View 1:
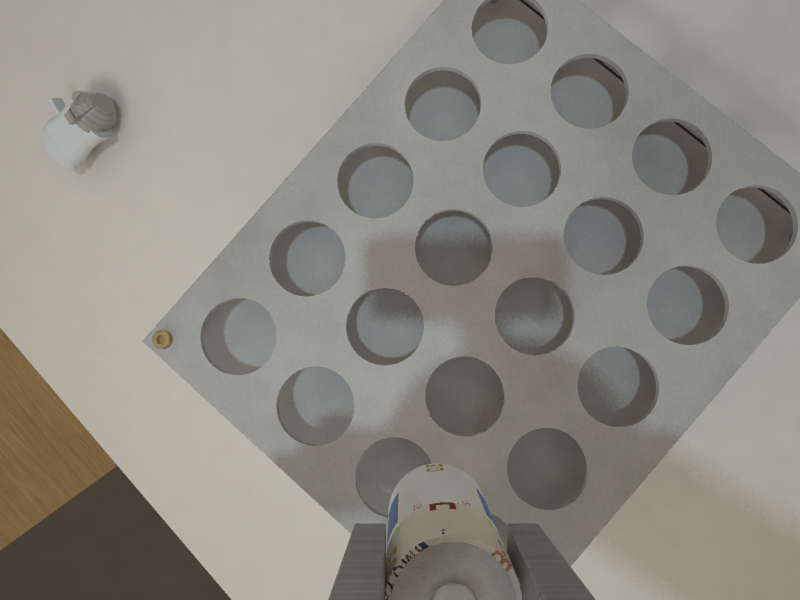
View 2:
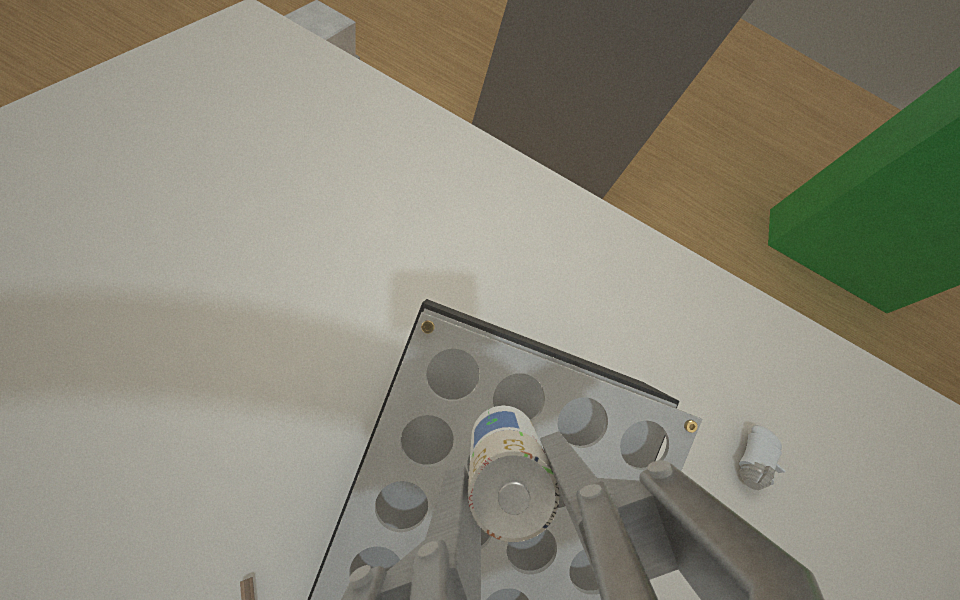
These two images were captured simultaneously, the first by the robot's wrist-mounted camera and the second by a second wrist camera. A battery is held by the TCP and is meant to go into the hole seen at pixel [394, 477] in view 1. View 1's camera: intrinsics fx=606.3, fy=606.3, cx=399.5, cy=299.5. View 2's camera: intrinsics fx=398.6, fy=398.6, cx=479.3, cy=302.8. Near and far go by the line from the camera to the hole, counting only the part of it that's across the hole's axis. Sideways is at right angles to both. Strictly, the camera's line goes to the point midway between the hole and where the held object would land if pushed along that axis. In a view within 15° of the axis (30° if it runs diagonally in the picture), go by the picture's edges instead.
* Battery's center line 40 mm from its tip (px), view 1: (449, 580)
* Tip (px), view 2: (503, 437)
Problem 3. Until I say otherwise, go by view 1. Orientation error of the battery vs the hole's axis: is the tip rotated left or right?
Left
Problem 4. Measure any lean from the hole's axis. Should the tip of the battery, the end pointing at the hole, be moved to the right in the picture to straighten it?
Yes
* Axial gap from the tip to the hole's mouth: 38.1 mm
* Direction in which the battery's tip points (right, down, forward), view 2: [0.00, 0.00, 1.00]
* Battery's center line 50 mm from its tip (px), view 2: (513, 496)
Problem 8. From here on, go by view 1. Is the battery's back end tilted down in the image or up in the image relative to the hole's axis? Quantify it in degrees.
Down, 5 degrees
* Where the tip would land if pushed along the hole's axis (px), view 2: (493, 407)
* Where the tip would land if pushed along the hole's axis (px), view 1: (436, 480)
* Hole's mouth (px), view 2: (519, 399)
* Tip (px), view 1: (437, 511)
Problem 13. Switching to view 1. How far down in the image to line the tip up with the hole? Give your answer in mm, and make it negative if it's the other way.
-0.8
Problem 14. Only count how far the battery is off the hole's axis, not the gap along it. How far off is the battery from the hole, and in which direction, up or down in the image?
0.8 mm down
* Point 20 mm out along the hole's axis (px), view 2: (526, 412)
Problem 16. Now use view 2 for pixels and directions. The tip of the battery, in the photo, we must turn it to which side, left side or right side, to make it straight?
left
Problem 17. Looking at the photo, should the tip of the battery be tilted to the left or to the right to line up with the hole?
To the left.
